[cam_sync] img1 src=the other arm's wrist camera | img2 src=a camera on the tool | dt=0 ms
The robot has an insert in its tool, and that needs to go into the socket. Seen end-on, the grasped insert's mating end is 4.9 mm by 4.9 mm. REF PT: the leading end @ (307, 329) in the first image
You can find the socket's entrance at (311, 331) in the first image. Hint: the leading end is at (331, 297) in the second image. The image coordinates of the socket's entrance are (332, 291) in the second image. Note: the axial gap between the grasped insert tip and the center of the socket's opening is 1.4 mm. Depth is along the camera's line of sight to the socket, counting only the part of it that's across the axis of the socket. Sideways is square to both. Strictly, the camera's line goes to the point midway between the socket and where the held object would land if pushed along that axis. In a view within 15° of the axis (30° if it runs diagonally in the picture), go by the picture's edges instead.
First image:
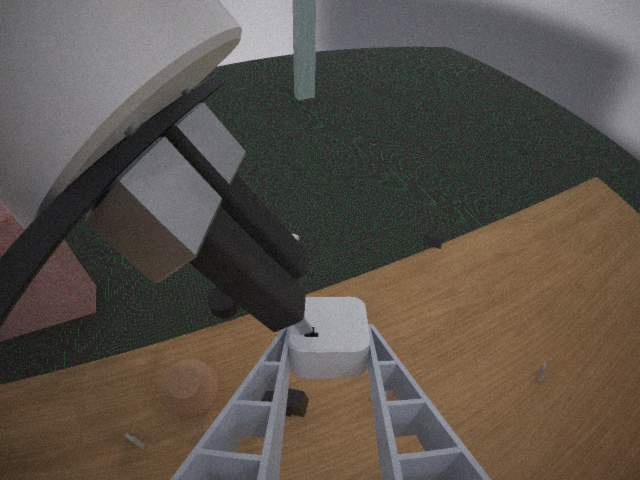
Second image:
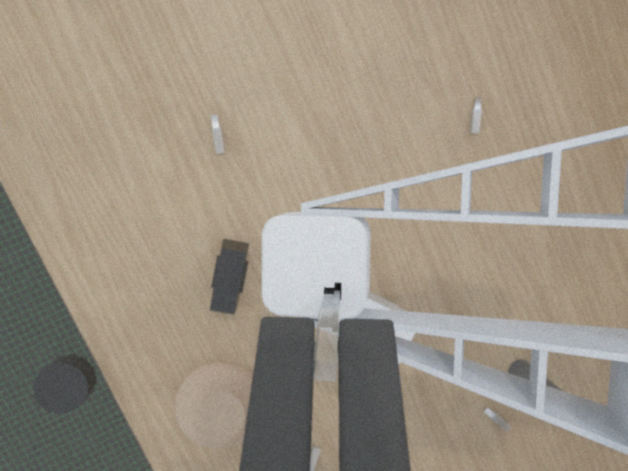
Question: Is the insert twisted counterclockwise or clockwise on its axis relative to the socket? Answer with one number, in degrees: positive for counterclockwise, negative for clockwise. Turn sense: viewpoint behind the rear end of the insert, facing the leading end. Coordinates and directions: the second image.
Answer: -1
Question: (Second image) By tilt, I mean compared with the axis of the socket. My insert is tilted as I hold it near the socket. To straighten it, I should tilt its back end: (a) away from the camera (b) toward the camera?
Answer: b
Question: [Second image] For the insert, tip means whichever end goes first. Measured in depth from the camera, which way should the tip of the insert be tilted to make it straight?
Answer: Away from the camera
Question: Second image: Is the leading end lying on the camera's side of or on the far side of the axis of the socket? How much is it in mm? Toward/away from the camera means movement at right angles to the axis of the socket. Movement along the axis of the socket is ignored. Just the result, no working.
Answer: 1.4 mm to the far side
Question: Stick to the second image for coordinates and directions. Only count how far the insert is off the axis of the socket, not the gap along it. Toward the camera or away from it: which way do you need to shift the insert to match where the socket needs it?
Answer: Toward
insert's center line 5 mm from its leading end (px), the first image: (301, 321)
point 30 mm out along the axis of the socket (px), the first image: (308, 269)
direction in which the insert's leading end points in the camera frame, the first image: [0.36, 0.78, 0.51]
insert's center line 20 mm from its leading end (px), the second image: (327, 340)
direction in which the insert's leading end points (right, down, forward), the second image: [0.10, -0.47, 0.88]
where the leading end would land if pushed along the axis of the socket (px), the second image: (332, 296)
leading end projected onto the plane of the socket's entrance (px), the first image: (307, 331)
